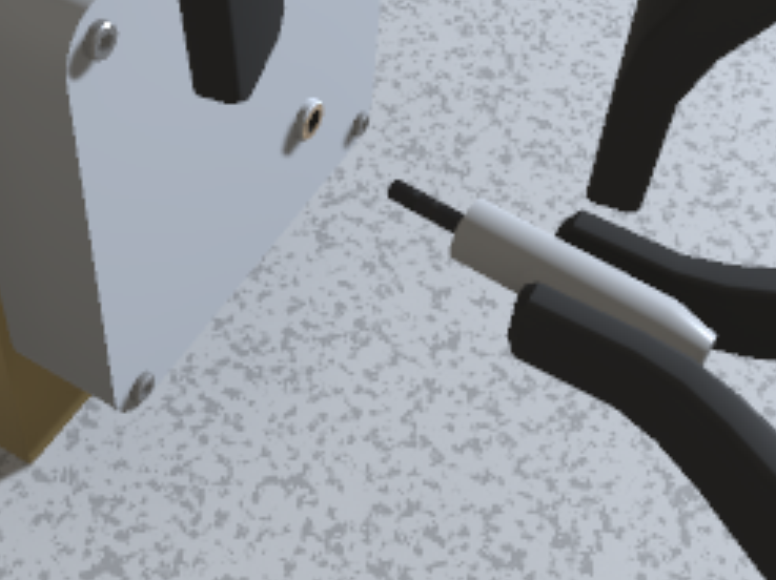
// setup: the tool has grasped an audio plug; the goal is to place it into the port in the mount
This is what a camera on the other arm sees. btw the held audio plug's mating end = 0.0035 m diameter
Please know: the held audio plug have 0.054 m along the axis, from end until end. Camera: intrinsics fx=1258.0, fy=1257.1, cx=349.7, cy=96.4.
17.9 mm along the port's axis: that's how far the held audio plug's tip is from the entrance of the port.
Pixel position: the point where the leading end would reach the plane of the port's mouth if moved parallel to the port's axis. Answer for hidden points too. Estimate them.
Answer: (295, 143)

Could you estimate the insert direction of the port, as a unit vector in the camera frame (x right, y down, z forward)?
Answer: [-0.86, -0.38, 0.33]

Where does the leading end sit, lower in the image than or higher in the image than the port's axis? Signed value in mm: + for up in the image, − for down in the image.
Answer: -4

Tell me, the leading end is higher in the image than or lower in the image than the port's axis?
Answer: lower

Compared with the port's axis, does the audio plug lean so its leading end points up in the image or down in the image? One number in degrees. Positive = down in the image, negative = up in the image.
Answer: -3

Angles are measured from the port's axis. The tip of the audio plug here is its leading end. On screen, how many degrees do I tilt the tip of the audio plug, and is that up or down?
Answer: 3°, down

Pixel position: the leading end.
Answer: (391, 187)

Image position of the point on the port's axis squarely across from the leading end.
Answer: (408, 164)

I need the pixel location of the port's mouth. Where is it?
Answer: (313, 121)

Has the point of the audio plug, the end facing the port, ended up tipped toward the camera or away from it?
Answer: Away from it

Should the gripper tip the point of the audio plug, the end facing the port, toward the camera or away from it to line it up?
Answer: Toward the camera

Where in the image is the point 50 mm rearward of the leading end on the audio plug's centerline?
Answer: (683, 344)
